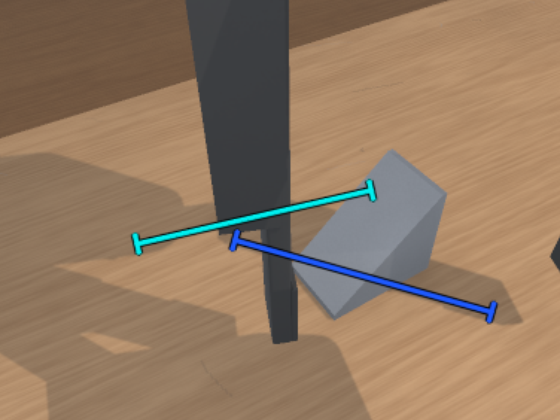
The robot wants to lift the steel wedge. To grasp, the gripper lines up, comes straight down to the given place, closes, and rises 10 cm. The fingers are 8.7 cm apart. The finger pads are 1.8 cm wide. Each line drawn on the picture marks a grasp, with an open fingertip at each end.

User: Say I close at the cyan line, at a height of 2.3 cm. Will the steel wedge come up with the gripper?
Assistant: No
